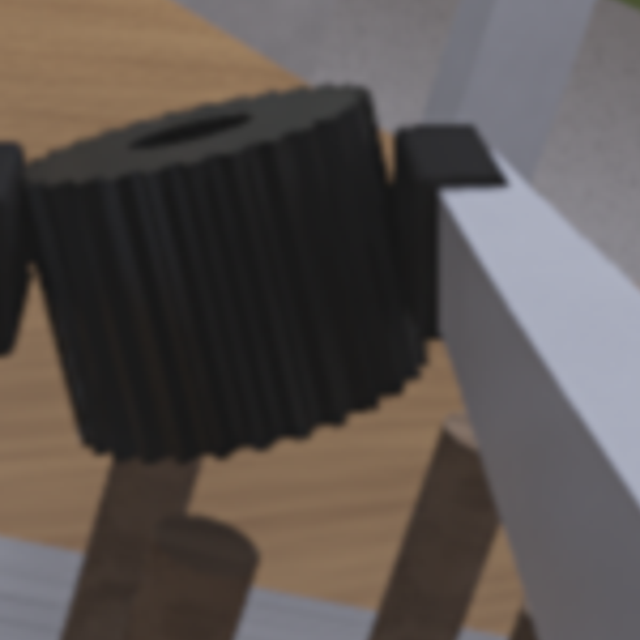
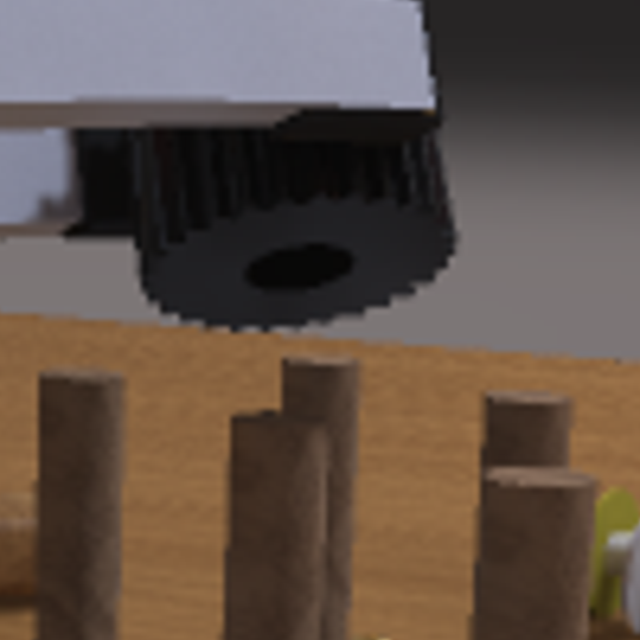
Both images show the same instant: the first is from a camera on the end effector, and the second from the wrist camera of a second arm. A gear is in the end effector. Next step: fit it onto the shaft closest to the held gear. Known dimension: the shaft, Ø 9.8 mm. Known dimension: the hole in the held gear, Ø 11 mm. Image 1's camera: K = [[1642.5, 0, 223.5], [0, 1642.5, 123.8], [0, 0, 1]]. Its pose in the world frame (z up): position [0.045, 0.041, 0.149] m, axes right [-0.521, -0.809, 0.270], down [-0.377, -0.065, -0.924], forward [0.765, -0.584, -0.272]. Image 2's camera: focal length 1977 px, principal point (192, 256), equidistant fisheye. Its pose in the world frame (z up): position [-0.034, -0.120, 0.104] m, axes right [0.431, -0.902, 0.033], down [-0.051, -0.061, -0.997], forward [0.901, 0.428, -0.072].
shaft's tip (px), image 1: (207, 544)
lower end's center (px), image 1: (253, 390)
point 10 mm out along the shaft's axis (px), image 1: (238, 446)
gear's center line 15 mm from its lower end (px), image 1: (213, 227)
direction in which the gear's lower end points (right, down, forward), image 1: [0.23, 0.96, 0.15]
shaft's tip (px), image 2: (280, 418)
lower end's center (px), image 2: (299, 268)
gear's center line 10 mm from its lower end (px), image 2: (285, 178)
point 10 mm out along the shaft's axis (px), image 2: (284, 317)
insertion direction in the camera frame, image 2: [-0.03, 1.00, 0.07]
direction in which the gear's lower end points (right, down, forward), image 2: [0.11, 0.90, -0.41]
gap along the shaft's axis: 15 mm
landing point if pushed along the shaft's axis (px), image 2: (293, 417)
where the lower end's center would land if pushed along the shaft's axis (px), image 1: (208, 535)

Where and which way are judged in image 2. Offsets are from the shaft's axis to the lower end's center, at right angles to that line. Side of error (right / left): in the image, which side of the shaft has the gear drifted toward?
Right

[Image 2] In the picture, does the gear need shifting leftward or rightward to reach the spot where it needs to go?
It needs shifting leftward.

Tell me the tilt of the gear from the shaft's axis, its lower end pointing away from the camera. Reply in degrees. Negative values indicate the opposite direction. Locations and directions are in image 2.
-29

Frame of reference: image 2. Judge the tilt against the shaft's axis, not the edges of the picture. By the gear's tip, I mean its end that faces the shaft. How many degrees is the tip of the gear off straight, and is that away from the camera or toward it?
29°, toward the camera
